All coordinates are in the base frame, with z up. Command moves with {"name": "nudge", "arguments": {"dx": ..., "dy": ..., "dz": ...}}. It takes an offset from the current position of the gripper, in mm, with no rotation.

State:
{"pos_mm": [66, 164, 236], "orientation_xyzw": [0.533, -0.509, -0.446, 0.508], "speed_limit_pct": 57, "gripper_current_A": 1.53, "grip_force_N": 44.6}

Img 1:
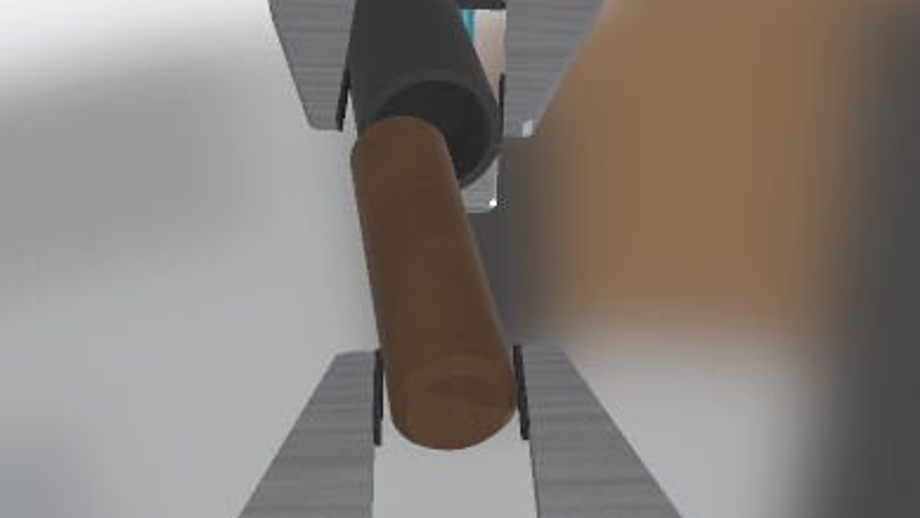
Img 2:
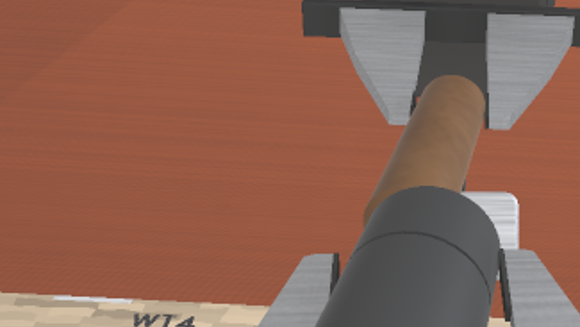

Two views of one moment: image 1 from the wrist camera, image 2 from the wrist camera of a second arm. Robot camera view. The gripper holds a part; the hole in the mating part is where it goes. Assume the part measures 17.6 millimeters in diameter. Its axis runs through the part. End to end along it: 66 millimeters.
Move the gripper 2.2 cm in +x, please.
{"name": "nudge", "arguments": {"dx": 22, "dy": 0, "dz": 0}}
